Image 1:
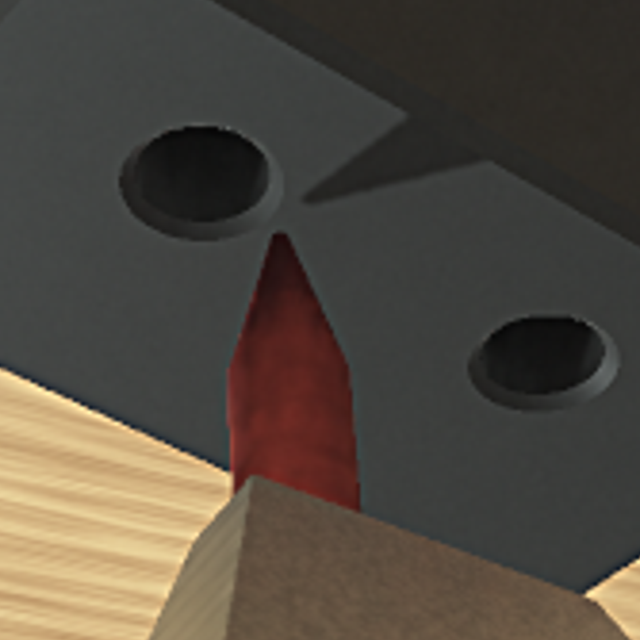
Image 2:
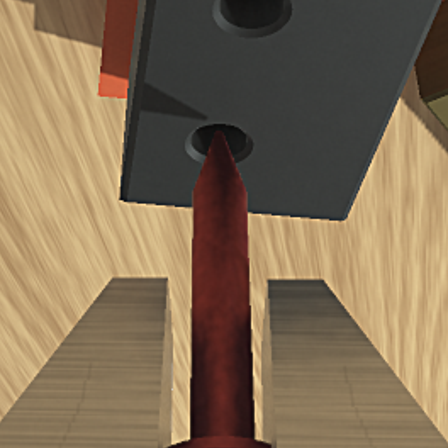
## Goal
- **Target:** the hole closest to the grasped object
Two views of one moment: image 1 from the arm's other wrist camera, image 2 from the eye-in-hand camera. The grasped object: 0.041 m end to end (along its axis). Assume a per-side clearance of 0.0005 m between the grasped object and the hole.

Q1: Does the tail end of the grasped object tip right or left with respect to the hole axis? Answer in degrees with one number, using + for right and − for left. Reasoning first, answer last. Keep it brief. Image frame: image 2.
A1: Tip at (218, 132)
30 mm back along its center line: (221, 369)
If it were straight, that would be at (219, 377)
The difference has a component of 2.1 px right
At about 10.44 px/mm, that's 2.1 / 10.44 = 0.2 mm
Its tail end leans asin(0.2 / 30) = 0° that way
Answer: 0
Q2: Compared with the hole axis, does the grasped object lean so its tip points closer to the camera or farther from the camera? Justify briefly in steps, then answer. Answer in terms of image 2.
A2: If it were straight, the grasped object would be seen about 52° from end-on
It's seen about 48° from end-on
Its tail end leans 52 - 48 = 4° closer to the camera, so its tip points farther from the camera
Answer: farther
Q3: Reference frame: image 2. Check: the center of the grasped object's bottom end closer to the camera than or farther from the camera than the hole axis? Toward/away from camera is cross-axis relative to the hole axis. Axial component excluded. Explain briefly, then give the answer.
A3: Image 2: tip at (218, 132), hole at (219, 145)
Image 1: tip at (280, 237), hole at (201, 184)
Let g be the gap along the axis, d the offset away from image 2's camera, and s the offset to the right in image 2
s ≈ 0.0 mm
In image 2 it looks -1.4 mm out along the axis: 0.79 g + 0.61 d = -1.4
In image 1 it looks 4.0 mm across the axis (right is positive): -0.9 d - 0.44 s = 4.0
Solving: g = 1.7 mm, d = -4.4 mm
Answer: closer
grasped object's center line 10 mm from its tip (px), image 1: (289, 394)
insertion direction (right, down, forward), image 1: [0.00, -0.77, 0.64]
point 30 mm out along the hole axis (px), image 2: (219, 382)
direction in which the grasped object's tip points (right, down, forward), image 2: [0.01, -0.69, 0.72]
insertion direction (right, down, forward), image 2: [0.02, -0.73, 0.68]
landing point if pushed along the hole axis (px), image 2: (218, 122)
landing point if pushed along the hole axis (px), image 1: (280, 214)
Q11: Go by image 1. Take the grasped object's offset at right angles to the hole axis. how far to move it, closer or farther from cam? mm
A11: closer, 2.0 mm
